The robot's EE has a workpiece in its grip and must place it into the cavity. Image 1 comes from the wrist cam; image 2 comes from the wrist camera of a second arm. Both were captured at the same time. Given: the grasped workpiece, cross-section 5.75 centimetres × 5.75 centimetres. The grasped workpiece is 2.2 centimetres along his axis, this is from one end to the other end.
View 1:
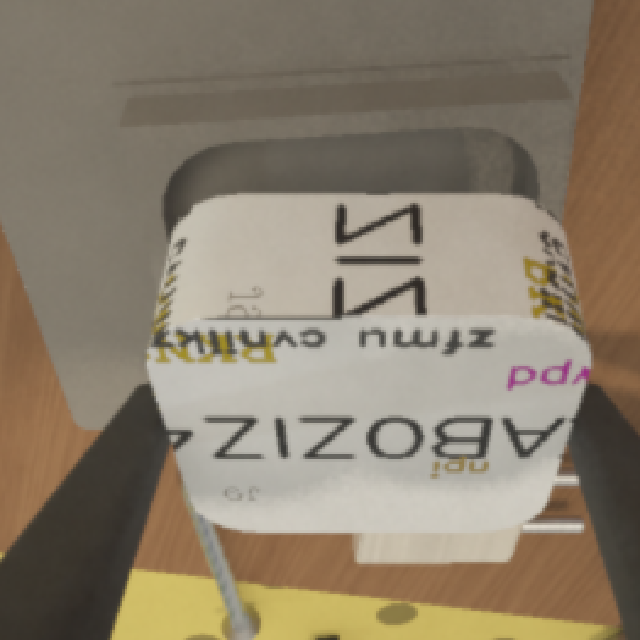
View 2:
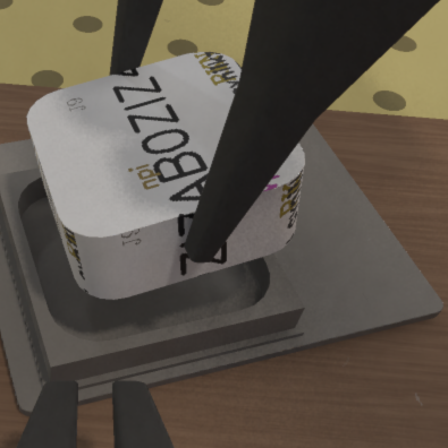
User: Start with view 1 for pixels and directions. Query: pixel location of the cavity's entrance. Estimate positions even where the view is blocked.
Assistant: (357, 289)

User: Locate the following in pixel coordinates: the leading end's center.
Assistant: (368, 326)

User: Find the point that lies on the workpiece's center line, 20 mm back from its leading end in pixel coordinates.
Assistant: (368, 431)

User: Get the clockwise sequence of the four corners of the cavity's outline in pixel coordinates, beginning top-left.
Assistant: (147, 147), (548, 121), (515, 396), (207, 420)

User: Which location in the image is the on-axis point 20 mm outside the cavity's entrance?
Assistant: (366, 367)

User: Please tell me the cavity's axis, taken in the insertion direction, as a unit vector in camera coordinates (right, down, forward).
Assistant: [-0.08, -0.63, 0.77]

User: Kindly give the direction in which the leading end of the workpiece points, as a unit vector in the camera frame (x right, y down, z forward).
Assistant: [0.00, -0.74, 0.67]

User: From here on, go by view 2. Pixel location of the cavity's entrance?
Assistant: (139, 237)

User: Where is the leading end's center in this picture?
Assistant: (161, 199)

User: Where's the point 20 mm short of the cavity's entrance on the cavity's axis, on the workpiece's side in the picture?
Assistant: (146, 186)

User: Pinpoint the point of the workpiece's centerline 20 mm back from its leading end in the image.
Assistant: (156, 140)

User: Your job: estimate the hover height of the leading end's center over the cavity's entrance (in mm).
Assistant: 14.9 mm

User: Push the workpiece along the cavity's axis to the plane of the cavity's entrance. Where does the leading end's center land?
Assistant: (155, 236)

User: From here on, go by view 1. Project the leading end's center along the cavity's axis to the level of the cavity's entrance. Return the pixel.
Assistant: (361, 269)

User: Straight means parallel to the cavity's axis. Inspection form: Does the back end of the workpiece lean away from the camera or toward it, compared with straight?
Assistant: The back end leans 9° away from the camera.

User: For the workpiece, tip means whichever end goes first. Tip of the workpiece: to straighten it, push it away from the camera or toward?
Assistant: Away

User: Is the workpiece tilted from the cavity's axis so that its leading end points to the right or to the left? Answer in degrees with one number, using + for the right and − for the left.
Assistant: 5

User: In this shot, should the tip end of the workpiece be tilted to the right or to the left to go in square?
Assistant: It should be tilted to the left.

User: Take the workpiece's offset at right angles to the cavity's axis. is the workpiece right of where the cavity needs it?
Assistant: yes

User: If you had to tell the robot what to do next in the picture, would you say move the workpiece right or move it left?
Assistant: I'd say move it left.

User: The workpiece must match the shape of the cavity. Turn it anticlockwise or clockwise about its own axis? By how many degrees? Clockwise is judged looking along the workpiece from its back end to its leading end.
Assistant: Anticlockwise, 1°

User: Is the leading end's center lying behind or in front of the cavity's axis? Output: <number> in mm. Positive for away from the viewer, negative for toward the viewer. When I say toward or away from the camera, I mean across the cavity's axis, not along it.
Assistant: -4.3

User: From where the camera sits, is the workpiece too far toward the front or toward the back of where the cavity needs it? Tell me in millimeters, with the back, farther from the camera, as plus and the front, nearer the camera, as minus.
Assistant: -4.3 mm
